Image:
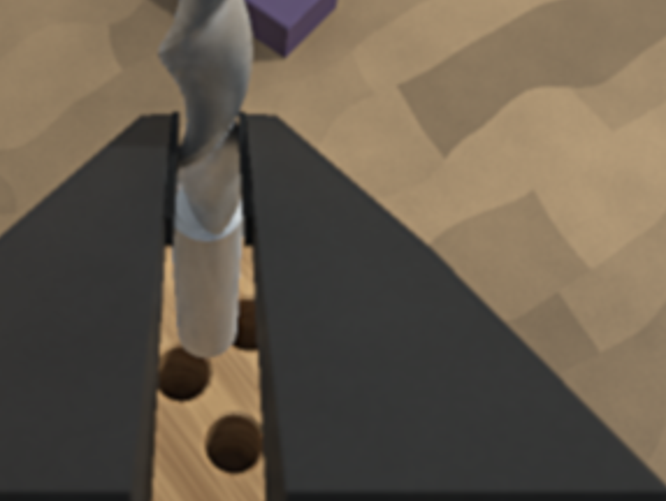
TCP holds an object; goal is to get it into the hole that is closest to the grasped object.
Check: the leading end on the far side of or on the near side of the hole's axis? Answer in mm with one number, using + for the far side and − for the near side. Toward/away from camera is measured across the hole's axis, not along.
1
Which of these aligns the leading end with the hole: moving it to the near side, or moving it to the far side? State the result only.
near side
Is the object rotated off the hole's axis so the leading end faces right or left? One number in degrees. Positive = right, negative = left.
0.0
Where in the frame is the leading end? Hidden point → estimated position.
(206, 331)
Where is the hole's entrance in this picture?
(181, 372)
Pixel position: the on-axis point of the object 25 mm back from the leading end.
(206, 283)
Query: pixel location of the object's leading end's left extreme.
(183, 331)
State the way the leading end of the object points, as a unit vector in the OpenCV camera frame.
[0.00, 0.55, 0.83]
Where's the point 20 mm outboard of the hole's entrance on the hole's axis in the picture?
(179, 341)
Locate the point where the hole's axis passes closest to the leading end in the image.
(179, 338)
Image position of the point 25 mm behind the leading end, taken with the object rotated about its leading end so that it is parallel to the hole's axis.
(206, 283)
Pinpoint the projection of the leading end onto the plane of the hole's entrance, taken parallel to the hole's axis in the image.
(206, 365)
